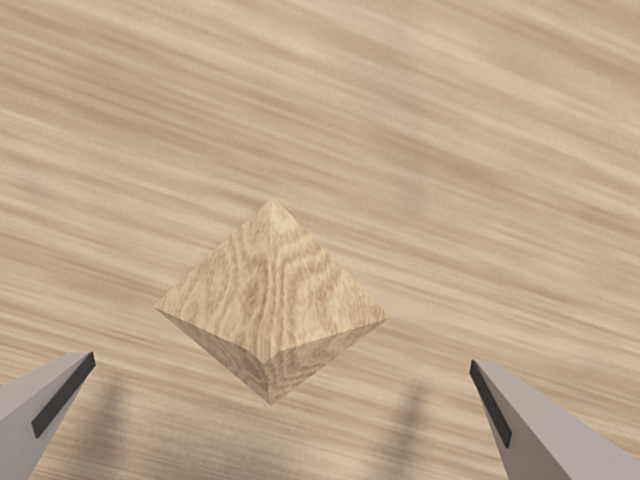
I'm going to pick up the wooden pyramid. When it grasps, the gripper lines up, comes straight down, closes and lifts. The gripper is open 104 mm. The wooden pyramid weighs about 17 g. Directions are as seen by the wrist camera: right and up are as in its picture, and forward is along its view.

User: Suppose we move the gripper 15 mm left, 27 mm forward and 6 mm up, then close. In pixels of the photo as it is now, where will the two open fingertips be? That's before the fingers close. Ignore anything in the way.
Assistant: (92, 317) and (398, 323)

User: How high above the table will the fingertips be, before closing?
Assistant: 3 mm

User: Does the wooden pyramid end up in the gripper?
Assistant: No.
